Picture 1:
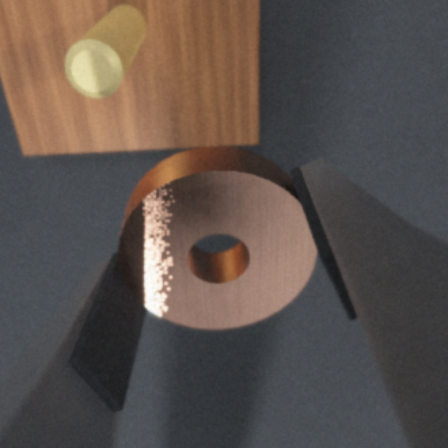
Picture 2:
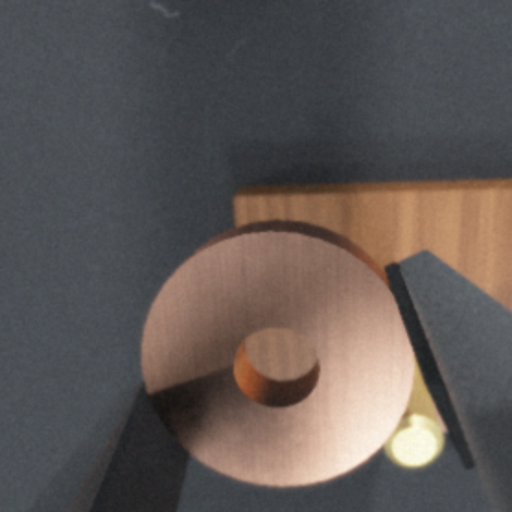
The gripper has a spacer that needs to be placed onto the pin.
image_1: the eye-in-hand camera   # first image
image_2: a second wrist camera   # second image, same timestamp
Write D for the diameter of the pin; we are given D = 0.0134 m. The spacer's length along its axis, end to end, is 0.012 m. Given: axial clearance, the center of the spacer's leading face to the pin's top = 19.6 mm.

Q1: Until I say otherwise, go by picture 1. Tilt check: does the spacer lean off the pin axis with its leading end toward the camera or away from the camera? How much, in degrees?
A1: Toward, 1.9 degrees
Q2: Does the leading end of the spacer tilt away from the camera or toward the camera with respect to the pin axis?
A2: Toward
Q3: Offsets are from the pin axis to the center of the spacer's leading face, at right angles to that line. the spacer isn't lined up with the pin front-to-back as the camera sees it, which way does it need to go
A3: forward, toward the camera
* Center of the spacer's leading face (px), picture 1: (216, 229)
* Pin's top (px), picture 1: (92, 71)
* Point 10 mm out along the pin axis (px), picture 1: (83, 83)
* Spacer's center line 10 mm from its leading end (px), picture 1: (218, 255)
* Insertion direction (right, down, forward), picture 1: [-0.05, -0.56, 0.83]
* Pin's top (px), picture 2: (414, 446)
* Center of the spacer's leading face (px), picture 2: (282, 344)
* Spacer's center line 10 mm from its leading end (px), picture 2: (277, 365)
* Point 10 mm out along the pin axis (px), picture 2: (420, 471)
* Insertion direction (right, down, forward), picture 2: [0.03, -0.41, 0.91]
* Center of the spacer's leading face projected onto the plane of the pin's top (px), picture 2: (288, 308)
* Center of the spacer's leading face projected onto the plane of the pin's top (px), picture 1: (214, 192)
